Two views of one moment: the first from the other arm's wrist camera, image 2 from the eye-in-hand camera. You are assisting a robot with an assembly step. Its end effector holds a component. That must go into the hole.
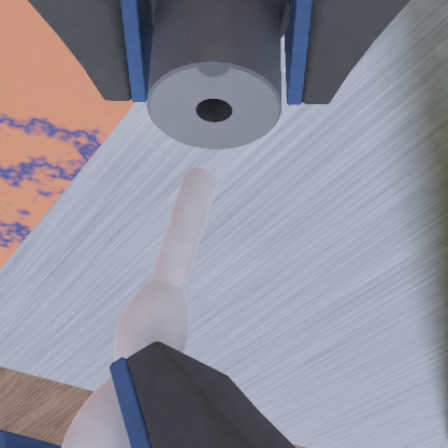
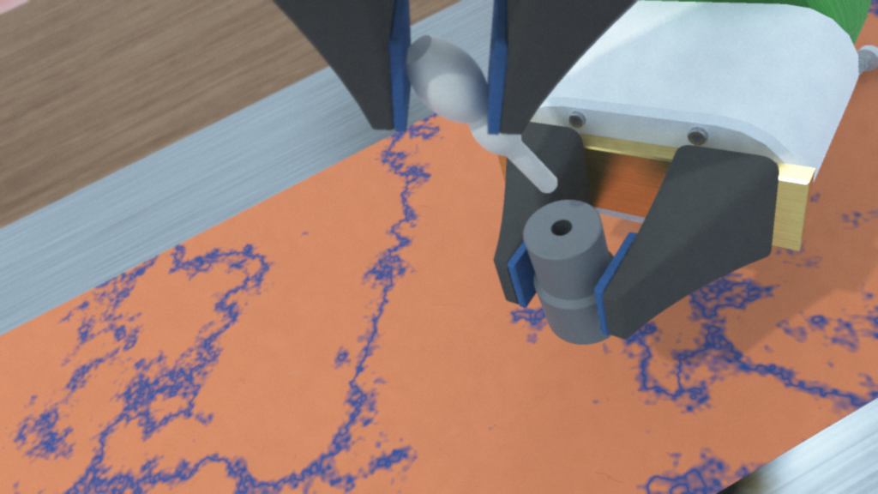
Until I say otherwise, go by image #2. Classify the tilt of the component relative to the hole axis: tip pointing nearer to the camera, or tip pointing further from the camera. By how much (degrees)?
2° further

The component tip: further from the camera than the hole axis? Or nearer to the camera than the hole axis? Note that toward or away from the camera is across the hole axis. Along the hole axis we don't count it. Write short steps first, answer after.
Image #2: tip at (550, 186), hole at (561, 227)
Image #1: tip at (202, 174), hole at (214, 110)
Let g be the gap along the axis, d the offset away from image #2's camera, and s the offset to the right in image #2
s ≈ 0.2 mm
In image #2 it looks 9.8 mm out along the axis: 0.68 g + 0.73 d = 9.8
In image #1 it looks 8.2 mm out along the axis: 0.78 g - 0.48 d - 0.41 s = 8.2
Solving: g = 12.0 mm, d = 2.2 mm
Final answer: Further
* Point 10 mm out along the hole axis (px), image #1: (211, 169)
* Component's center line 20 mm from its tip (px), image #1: (156, 320)
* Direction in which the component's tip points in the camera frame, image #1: [0.27, -0.92, 0.26]
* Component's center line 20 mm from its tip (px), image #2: (500, 134)
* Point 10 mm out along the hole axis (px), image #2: (553, 198)
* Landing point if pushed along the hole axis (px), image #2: (560, 221)
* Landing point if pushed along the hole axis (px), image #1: (205, 101)

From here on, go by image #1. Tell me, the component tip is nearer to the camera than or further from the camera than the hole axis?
Nearer

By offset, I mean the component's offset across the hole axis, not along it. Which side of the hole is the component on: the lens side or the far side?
the lens side

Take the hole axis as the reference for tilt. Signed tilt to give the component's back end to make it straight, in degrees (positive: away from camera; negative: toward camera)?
-15°

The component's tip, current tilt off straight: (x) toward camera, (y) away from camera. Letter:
x
